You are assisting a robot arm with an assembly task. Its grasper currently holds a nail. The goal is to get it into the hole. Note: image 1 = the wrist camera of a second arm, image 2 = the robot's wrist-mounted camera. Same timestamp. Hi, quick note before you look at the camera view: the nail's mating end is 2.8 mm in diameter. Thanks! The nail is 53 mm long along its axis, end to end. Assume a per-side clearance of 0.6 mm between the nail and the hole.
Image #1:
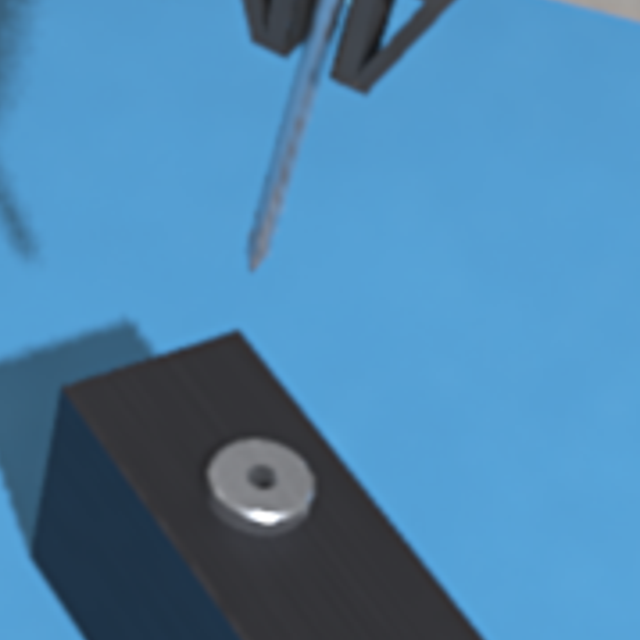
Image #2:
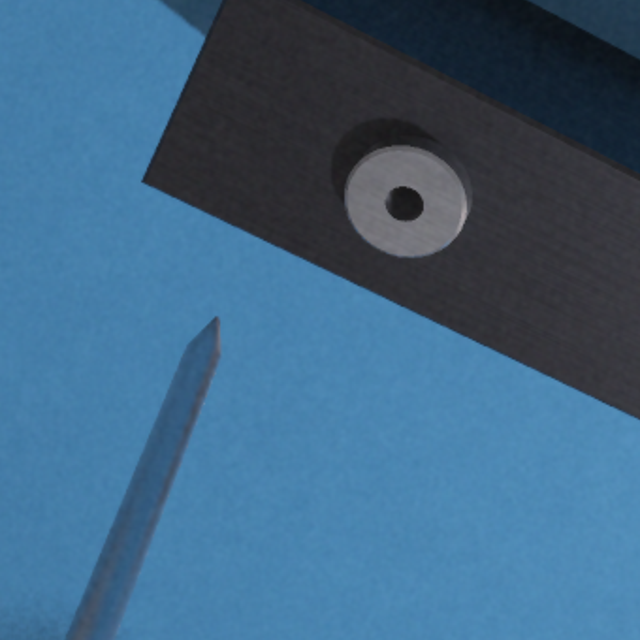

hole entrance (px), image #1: x=262, y=477
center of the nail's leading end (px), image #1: x=251, y=271
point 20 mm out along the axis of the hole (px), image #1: x=296, y=360
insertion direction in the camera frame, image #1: [-0.10, 0.65, 0.76]
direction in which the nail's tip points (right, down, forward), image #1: [-0.06, 0.47, 0.88]
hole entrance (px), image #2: x=404, y=204
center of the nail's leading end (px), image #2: x=217, y=318
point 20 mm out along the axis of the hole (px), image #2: x=347, y=299
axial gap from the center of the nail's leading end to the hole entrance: 27.0 mm
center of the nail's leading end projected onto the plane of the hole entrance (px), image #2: x=319, y=184
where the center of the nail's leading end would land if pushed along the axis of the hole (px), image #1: x=209, y=433
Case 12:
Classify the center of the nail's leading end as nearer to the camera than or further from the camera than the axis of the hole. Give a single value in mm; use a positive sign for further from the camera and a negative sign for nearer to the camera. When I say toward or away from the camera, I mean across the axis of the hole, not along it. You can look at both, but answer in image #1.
4.5
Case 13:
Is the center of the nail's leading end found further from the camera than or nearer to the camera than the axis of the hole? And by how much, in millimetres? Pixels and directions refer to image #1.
further, 4.5 mm
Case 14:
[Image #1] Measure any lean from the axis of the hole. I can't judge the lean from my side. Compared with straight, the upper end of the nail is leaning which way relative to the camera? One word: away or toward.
toward
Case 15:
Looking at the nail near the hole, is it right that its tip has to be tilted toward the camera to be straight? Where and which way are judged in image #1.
Yes
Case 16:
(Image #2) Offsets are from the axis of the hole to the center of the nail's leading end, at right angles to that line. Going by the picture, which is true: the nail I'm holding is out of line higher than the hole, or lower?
higher
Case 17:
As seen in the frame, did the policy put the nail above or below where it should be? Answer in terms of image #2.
Above
